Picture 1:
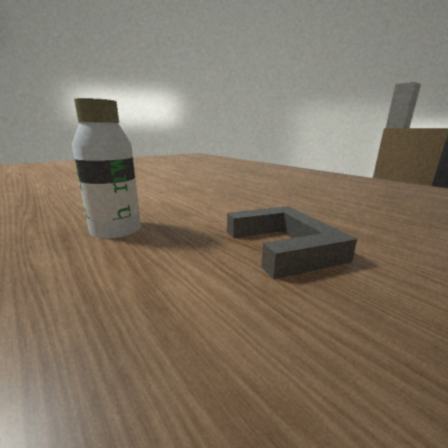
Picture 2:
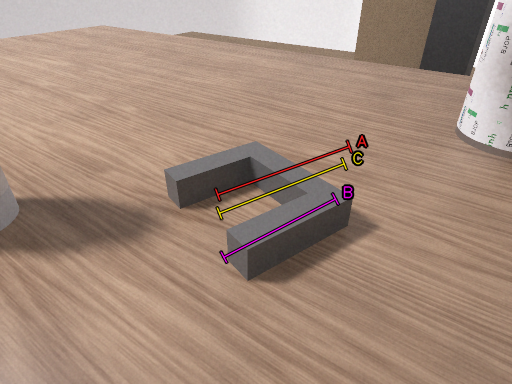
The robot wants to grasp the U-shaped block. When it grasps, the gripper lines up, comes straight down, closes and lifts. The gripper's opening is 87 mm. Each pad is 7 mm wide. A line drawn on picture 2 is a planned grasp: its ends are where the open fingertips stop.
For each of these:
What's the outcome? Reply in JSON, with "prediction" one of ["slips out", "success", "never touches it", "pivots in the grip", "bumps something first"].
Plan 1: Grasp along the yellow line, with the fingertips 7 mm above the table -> {"prediction": "success"}
